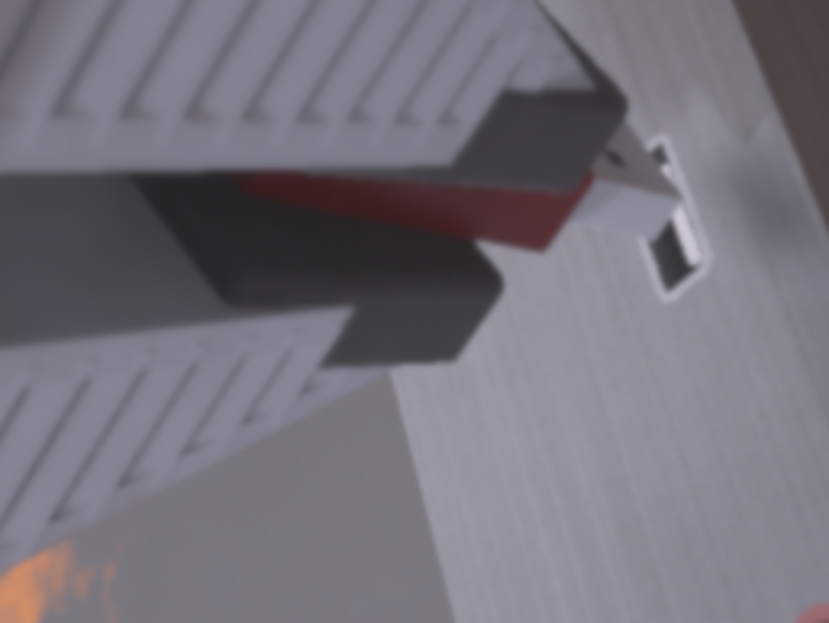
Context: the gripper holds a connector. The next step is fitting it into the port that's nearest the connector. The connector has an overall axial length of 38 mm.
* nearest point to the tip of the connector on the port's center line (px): (603, 200)
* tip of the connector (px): (635, 172)
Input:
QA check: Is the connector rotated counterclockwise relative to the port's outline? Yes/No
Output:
Yes
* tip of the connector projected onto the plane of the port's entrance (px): (696, 190)
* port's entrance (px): (664, 217)
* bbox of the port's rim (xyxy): [623, 140, 707, 296]
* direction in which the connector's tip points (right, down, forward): [0.64, 0.14, 0.75]
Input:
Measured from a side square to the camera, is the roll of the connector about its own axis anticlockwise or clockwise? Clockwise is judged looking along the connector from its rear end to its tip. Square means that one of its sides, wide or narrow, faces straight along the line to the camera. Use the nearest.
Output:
clockwise
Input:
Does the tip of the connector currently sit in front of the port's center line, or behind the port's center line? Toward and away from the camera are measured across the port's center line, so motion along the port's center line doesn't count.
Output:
in front
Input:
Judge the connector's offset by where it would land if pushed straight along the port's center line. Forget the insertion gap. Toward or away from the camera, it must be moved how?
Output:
Away from the camera
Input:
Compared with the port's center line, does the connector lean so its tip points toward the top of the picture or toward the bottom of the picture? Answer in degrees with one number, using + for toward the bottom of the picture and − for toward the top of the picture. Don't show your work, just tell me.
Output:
-1
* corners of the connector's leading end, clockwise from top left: (616, 105), (687, 199), (655, 242), (586, 148)
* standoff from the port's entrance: 7 mm
